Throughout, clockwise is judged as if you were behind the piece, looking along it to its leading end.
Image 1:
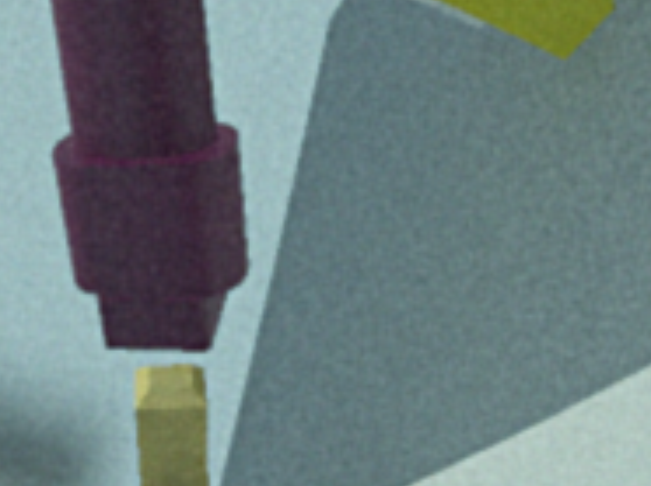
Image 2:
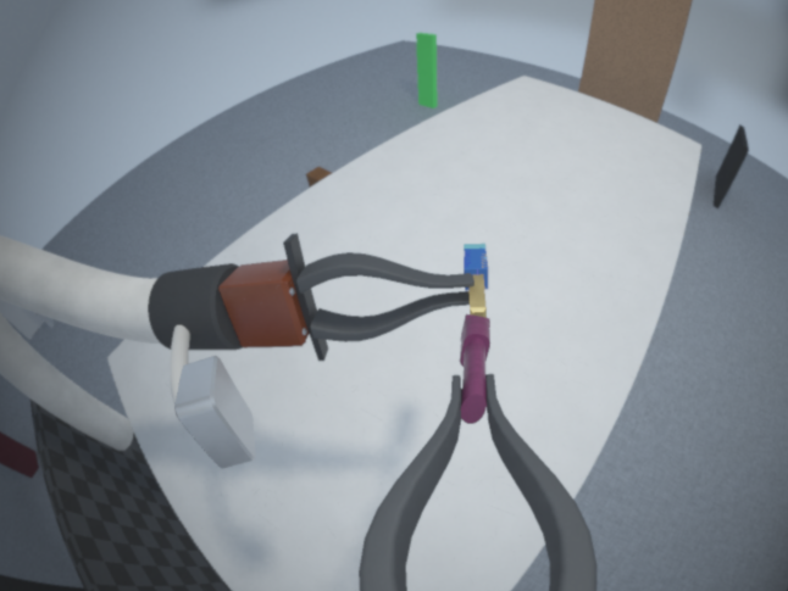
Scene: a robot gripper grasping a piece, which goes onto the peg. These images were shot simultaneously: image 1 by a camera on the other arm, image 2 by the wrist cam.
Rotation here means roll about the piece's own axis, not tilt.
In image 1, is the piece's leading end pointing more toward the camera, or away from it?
away

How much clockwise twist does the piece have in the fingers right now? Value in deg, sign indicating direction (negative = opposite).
13

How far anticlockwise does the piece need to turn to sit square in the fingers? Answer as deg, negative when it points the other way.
13
